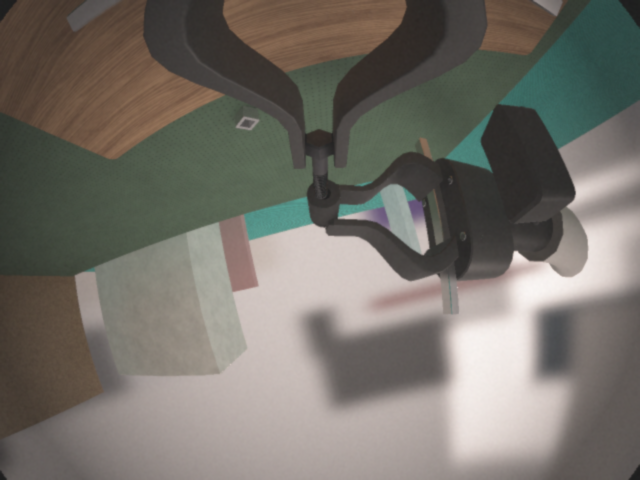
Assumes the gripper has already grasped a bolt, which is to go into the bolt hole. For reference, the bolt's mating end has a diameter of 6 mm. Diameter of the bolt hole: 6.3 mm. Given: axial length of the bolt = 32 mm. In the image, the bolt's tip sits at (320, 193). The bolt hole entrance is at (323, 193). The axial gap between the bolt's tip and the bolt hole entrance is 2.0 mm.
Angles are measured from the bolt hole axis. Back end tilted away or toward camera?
away

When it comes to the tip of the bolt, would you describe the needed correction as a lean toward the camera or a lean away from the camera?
Away

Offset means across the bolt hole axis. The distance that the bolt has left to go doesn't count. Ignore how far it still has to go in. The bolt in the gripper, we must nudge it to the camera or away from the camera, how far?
Away from the camera, 1.3 mm.

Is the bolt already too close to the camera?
Yes

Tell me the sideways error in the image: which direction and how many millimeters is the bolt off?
Left, 1.3 mm

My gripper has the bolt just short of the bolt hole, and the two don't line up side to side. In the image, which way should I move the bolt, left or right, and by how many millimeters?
Right, 1.3 mm
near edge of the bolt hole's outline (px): (323, 199)
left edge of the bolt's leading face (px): (314, 193)
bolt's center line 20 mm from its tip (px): (319, 161)
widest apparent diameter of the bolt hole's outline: 14 px
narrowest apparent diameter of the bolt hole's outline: 12 px
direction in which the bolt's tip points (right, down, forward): [0.03, 0.40, 0.92]
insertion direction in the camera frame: [0.03, 0.27, 0.96]
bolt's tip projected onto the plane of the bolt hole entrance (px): (320, 195)
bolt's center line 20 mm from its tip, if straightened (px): (319, 167)
